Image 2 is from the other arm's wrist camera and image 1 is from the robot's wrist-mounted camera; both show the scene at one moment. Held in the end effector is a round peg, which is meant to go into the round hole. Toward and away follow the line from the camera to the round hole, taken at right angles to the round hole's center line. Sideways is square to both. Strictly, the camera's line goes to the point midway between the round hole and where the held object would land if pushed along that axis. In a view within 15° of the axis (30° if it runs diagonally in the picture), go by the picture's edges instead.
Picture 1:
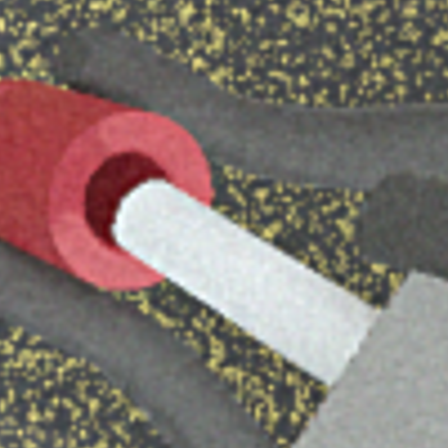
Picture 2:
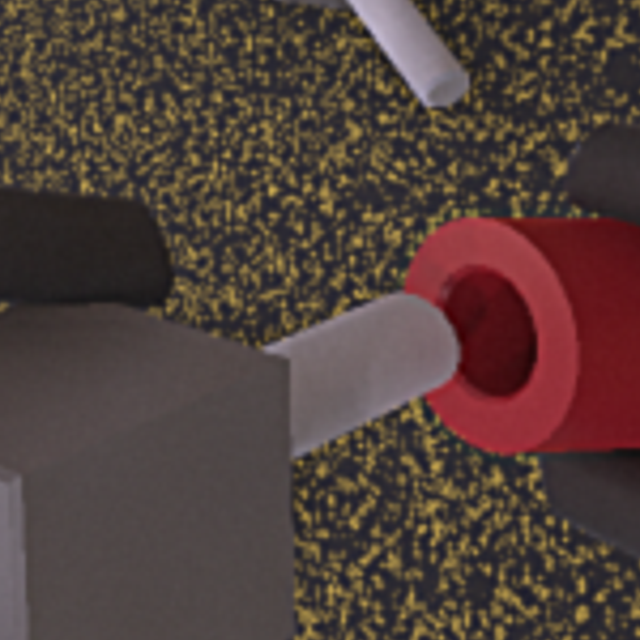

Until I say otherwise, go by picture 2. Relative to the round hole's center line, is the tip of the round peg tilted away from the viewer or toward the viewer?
away
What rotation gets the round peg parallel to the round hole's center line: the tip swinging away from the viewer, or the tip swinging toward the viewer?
toward
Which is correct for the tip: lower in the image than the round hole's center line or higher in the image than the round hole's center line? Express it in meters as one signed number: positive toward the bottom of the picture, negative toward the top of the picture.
0.0002
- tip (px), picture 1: x=140, y=212
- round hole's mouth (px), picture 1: x=130, y=201
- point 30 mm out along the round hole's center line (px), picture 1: x=358, y=287
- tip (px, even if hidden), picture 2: x=417, y=338
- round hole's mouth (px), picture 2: x=483, y=333
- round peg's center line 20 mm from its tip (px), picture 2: x=252, y=414
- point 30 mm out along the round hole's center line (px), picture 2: x=128, y=339
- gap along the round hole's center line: 0.0044 m
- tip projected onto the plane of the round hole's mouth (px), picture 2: x=465, y=337
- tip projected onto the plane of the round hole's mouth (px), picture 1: x=112, y=201
